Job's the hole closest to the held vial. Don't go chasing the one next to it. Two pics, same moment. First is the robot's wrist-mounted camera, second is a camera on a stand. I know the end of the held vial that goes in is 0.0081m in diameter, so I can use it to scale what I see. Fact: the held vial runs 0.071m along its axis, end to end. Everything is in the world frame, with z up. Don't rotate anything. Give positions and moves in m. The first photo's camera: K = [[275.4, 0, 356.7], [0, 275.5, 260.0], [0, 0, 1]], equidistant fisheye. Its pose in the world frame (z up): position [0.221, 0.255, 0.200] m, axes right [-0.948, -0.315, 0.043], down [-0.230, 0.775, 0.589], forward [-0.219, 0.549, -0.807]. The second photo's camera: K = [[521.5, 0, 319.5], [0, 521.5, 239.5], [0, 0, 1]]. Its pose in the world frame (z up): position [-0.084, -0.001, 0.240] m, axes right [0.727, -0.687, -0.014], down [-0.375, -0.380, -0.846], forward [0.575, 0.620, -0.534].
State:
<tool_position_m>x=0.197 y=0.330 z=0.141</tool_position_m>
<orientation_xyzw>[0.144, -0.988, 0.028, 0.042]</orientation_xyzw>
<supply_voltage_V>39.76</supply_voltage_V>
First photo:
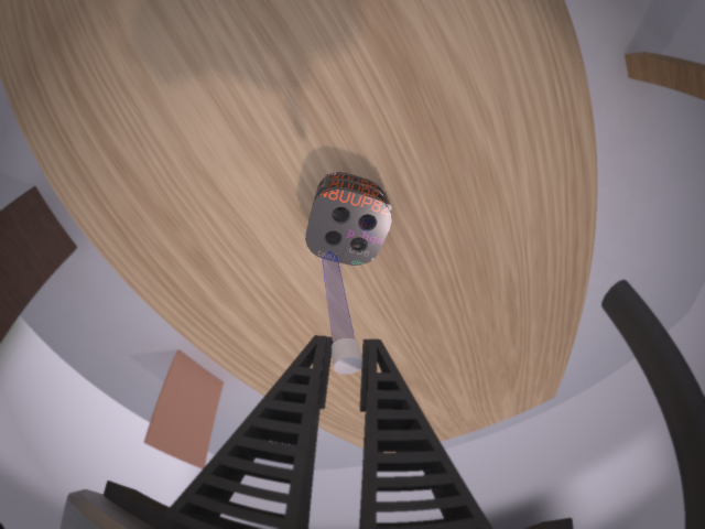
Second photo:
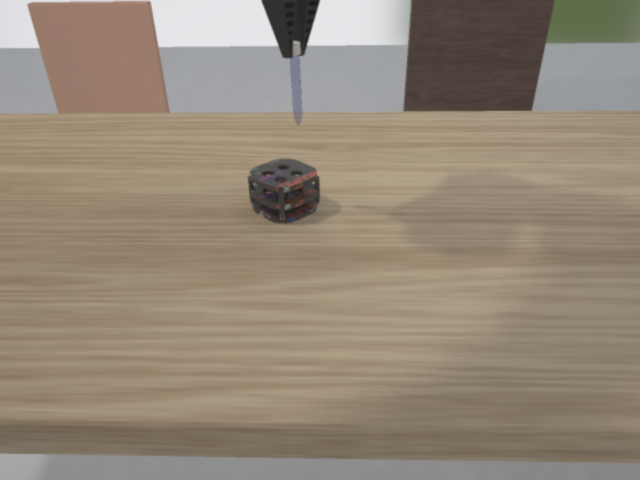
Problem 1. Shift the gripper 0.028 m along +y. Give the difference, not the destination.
x=0.000 y=0.028 z=0.000
